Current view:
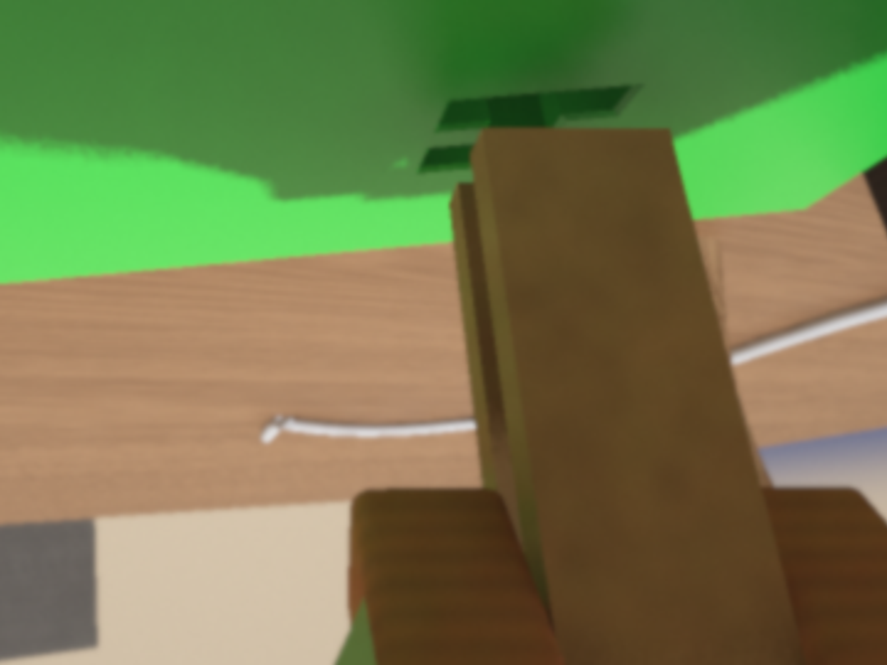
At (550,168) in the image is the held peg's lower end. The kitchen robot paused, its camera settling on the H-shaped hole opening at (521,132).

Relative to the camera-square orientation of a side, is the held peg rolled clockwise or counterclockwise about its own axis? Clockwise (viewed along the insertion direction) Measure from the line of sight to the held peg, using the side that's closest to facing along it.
Clockwise

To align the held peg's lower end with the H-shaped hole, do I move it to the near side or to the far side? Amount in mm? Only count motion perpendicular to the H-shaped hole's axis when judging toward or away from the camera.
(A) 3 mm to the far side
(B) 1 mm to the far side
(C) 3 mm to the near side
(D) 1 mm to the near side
A

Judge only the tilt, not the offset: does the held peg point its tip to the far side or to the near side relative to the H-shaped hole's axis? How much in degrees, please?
Far side, 5.2°

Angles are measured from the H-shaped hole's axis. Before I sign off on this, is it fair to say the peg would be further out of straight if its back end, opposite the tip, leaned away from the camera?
No

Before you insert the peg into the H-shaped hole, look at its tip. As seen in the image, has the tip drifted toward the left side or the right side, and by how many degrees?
The right side, 3.6 degrees

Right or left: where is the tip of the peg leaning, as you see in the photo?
right

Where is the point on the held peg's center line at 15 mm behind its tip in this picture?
(592,398)

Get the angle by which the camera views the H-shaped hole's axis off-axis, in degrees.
69.0°

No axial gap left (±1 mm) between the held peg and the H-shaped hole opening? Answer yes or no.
No

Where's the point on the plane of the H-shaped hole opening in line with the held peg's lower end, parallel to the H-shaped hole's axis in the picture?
(536,114)

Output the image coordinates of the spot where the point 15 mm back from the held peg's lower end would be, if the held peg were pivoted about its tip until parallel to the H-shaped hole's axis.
(609,400)
